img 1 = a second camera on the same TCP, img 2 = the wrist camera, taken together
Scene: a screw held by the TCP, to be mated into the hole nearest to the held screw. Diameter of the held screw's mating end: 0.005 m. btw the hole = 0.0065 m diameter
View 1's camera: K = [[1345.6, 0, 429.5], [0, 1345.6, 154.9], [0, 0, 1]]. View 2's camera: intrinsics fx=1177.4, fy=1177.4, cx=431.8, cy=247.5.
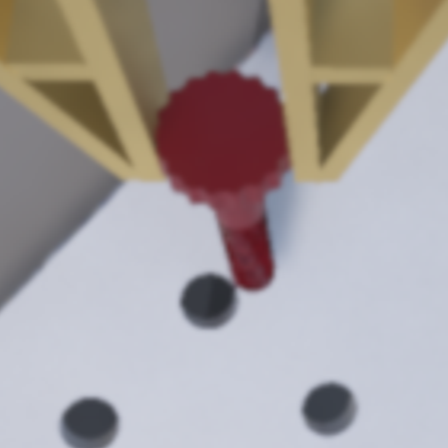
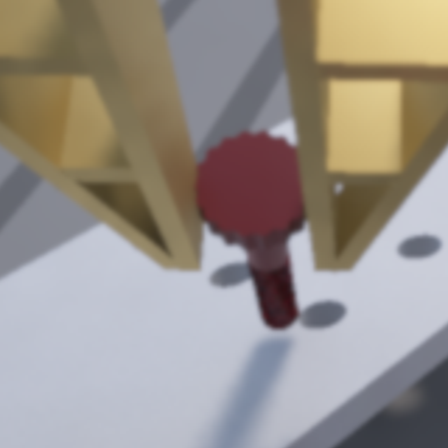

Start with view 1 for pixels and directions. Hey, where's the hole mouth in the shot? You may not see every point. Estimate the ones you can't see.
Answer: (209, 301)
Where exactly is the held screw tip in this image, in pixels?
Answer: (253, 272)
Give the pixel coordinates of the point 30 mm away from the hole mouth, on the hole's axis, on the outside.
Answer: (229, 382)
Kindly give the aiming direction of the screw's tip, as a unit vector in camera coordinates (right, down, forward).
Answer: [-0.04, 0.43, 0.90]
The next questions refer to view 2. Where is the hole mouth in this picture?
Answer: (322, 314)
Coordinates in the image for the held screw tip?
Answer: (279, 313)
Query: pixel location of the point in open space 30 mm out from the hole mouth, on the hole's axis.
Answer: (272, 103)
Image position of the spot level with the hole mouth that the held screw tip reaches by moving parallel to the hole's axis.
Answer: (285, 337)
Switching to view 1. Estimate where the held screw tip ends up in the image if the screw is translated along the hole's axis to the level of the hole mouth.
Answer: (250, 265)
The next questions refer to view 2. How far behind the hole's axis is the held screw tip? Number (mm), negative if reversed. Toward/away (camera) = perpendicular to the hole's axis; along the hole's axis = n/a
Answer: -3.0
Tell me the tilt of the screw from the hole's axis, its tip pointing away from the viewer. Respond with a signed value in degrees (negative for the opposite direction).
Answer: +35
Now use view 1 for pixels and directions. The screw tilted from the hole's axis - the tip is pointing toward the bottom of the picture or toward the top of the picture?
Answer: down
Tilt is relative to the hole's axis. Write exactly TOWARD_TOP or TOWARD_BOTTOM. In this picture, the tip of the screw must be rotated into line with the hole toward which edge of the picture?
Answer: TOWARD_TOP
